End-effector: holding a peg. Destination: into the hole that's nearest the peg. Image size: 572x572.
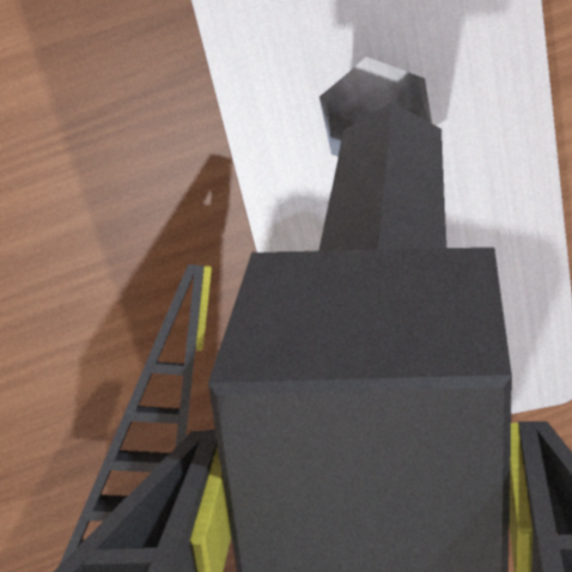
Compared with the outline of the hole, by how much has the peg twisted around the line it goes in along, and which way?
Clockwise, 7°.
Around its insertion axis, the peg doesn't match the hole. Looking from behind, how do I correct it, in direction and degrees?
Counter-clockwise by 7°
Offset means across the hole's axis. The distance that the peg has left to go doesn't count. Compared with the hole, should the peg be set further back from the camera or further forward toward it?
Further forward
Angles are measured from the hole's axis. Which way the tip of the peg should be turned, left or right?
It should be turned to the left.
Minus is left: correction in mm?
-1.8 mm
